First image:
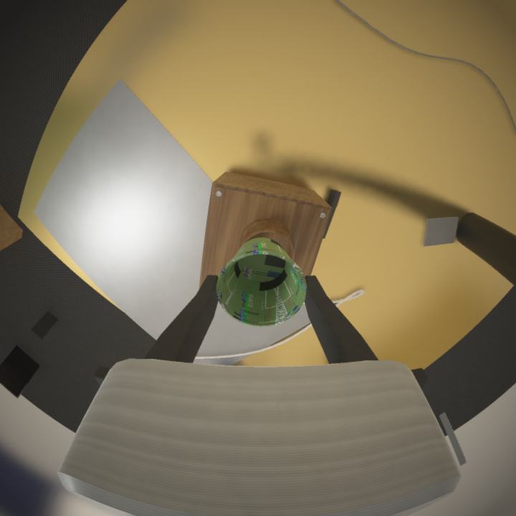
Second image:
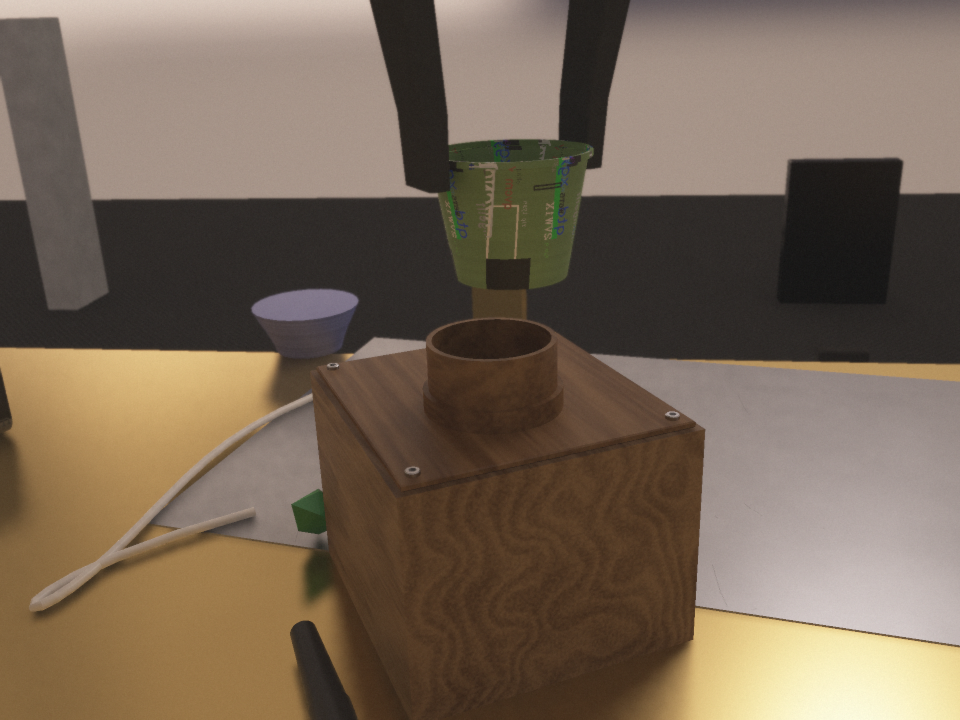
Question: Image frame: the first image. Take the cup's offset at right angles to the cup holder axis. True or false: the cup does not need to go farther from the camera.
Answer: False

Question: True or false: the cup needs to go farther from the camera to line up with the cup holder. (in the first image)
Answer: True

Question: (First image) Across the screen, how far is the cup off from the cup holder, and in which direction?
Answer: 4.1 mm to the left
